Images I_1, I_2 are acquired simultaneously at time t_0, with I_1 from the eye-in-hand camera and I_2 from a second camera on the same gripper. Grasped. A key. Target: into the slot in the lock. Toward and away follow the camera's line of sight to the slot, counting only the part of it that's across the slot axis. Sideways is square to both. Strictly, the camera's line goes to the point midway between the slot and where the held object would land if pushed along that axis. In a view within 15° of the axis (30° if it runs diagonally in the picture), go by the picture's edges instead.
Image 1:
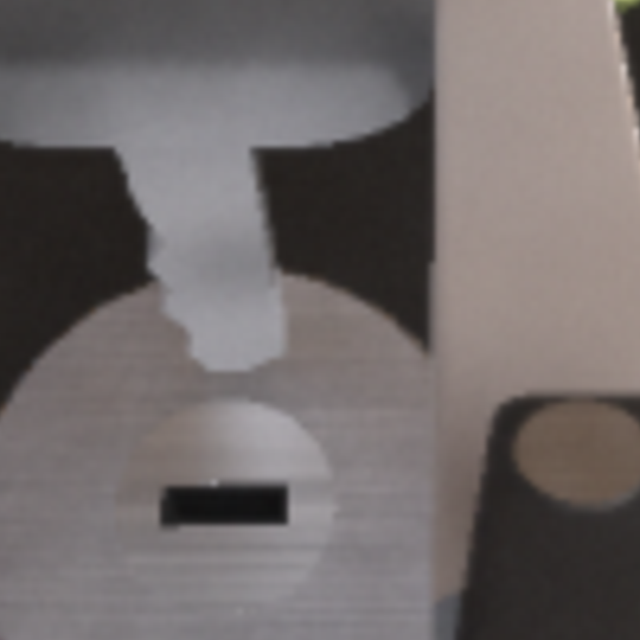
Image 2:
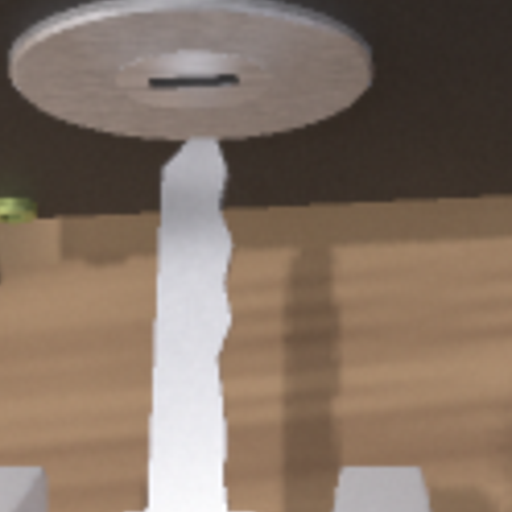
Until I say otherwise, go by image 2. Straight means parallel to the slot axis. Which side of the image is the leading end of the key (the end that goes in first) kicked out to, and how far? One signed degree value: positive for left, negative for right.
-3°
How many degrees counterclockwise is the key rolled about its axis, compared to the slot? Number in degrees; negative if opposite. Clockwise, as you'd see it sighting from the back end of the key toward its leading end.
0
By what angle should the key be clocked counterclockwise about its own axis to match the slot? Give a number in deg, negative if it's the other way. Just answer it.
0
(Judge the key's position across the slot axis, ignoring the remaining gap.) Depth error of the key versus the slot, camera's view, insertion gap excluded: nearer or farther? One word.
farther
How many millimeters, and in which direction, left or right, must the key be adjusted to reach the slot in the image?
0.9 mm, left
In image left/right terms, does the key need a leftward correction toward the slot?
Yes
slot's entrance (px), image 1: x=224, y=505
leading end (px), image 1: x=229, y=354
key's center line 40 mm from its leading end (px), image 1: x=160, y=56
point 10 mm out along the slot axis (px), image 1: x=201, y=454
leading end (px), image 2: x=204, y=141
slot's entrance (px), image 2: x=194, y=81
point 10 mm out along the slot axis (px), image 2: x=195, y=193
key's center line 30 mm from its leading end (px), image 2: x=192, y=477
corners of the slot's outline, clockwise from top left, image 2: x=147, y=78, x=236, y=73, x=240, y=84, x=152, y=88
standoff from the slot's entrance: 2.4 mm
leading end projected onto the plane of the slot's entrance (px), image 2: x=204, y=116
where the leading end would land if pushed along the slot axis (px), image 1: x=234, y=367
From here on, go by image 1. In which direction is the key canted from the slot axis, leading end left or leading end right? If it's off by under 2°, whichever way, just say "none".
left
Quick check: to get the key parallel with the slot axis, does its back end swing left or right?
left
